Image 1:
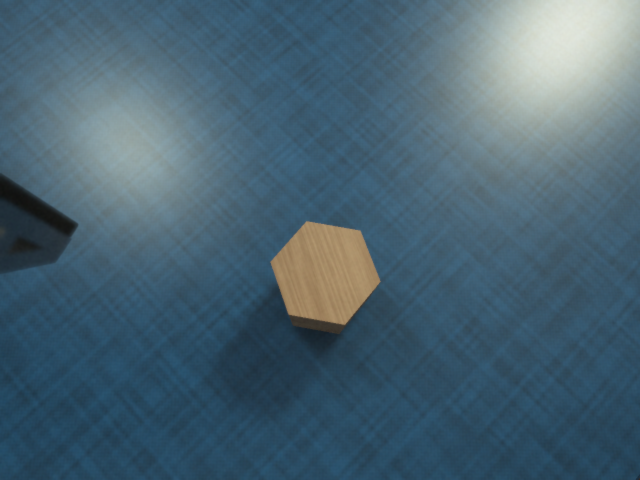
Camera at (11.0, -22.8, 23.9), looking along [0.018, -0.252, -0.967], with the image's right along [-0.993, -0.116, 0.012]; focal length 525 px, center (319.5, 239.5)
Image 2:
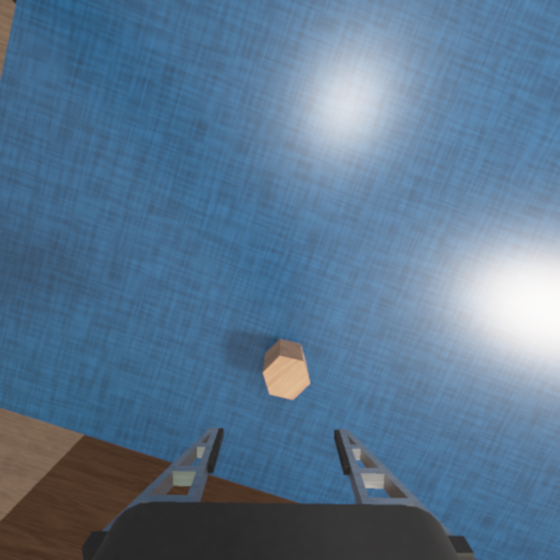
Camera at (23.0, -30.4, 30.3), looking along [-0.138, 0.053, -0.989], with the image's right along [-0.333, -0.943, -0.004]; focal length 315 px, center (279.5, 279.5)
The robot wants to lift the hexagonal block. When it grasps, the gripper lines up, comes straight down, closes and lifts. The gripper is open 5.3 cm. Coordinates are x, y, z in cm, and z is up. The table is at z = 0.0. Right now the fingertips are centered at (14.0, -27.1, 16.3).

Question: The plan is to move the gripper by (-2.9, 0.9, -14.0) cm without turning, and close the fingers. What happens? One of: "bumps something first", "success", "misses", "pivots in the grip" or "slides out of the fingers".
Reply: success
